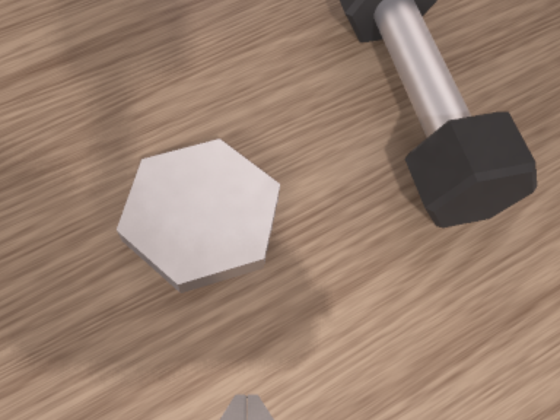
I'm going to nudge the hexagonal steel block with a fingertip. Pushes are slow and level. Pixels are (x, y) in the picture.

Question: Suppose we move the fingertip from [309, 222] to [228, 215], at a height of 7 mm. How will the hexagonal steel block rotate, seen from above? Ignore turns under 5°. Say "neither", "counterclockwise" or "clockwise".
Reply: neither
